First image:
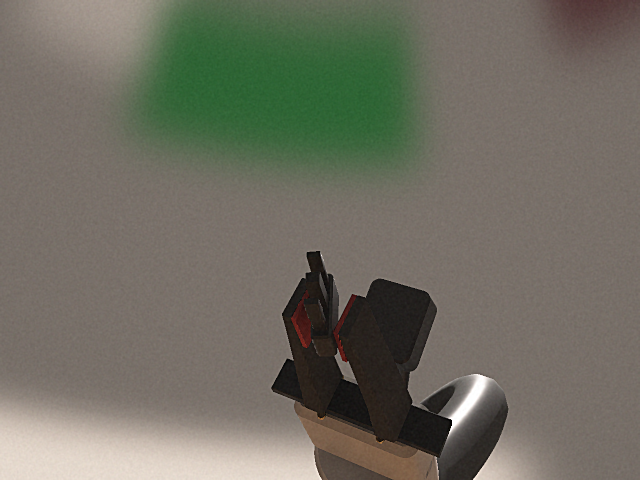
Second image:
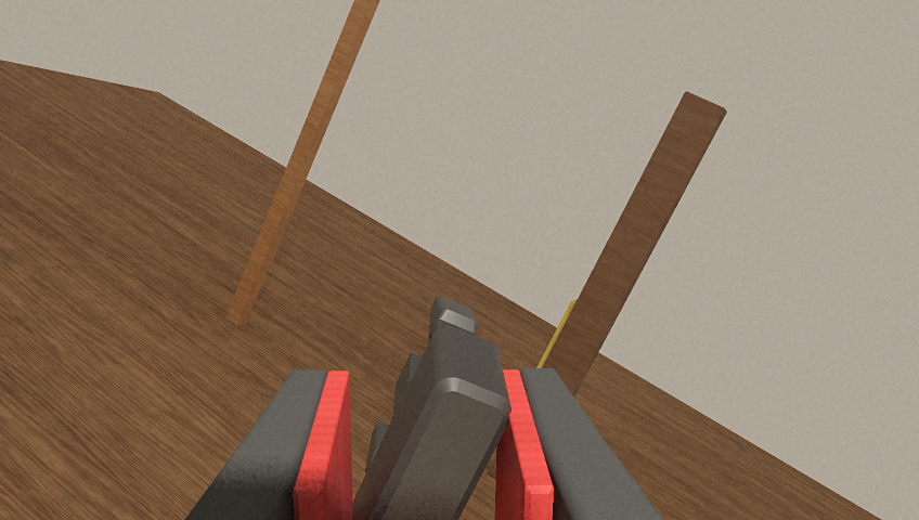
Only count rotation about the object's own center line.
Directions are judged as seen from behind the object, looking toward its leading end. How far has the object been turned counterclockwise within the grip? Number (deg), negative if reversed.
-24
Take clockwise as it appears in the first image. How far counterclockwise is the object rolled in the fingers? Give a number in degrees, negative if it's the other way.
24
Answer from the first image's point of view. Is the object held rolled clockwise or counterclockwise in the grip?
Counterclockwise
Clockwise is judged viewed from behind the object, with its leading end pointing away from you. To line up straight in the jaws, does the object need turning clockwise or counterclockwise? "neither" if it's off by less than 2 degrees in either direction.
Counterclockwise
